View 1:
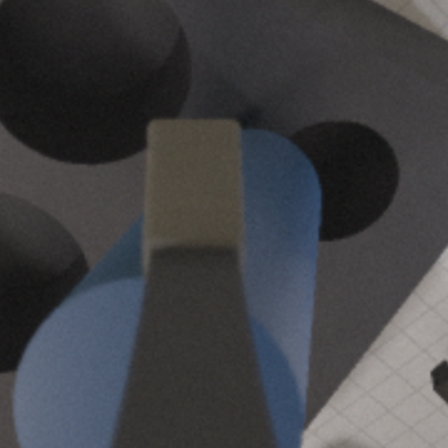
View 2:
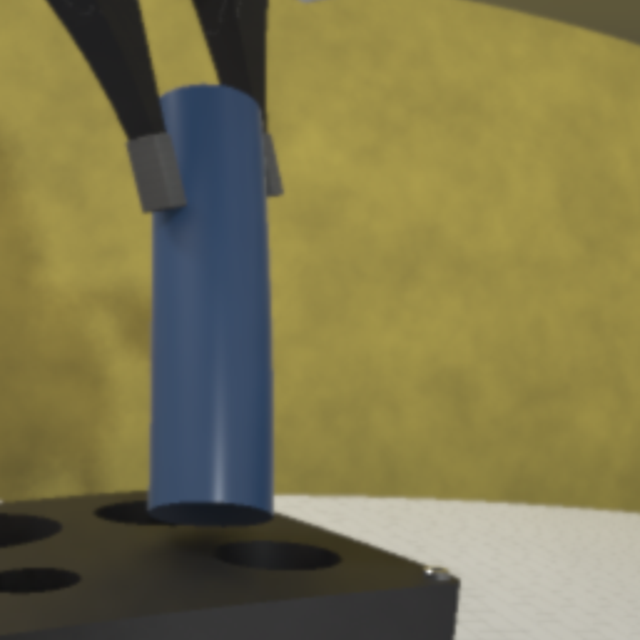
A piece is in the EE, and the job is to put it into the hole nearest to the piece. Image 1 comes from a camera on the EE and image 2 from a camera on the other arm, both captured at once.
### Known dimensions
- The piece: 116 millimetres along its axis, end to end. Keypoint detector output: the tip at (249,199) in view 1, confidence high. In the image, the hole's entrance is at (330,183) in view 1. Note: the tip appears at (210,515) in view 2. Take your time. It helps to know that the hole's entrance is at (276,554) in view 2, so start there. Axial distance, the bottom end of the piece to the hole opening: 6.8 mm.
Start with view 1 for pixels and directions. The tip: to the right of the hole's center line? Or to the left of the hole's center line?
left
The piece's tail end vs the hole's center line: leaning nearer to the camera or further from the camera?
nearer
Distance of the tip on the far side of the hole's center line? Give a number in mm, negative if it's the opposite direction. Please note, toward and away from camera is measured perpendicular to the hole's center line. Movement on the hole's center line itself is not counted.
-6.1
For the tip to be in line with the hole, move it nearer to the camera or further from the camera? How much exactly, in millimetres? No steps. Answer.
6.1 mm further
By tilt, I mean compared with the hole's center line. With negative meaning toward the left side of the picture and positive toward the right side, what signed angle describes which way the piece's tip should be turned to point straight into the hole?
-5°
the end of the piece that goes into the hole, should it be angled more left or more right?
left
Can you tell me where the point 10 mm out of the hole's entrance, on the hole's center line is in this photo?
(339,206)
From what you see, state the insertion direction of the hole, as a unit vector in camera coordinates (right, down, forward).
[-0.07, -0.56, 0.83]
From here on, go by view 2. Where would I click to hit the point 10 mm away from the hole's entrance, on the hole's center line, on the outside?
(277,511)
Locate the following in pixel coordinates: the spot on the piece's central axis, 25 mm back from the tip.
(212,415)
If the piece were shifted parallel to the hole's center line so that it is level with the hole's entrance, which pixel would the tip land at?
(210,542)
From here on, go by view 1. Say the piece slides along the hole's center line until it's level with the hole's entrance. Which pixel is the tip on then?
(246,183)
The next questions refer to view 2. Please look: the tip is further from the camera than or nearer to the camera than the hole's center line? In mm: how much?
10.3 mm further
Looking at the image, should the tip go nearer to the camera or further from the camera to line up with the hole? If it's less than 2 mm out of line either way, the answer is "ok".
nearer
